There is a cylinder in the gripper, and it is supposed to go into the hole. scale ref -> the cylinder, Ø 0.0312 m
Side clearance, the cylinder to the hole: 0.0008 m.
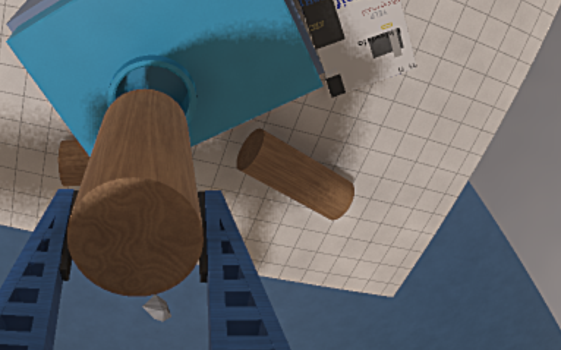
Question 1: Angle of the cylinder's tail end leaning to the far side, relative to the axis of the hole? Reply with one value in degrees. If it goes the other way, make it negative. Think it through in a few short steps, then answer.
If it were straight, the cylinder would be seen about 30° from end-on
It's seen about 18° from end-on
Its tail end leans 30 - 18 = 12° to the near side, so its tip points to the far side
Answer: -12
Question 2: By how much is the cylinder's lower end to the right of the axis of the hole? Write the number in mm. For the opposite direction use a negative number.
-1.6
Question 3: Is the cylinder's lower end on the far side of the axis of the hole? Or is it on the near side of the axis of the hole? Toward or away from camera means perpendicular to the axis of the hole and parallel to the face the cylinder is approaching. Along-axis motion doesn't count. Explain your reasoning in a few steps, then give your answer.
Tip at (144, 130), hole at (151, 101)
Gap along the axis ≈ 41.5 mm
Pushed straight in, it lands at (150, 82)
Its miss has a component of 18.6 px to the near side
Scale that way ≈ 2.08 px/mm
Offset = 18.6 / 2.08 = 8.9 mm
Answer: Near side
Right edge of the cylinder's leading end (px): (187, 135)
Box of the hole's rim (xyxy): [114, 67, 189, 133]
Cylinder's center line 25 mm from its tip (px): (142, 154)
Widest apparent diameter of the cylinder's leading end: 86 px
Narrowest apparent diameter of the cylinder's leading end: 81 px
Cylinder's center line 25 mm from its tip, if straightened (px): (140, 169)
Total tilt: 12°
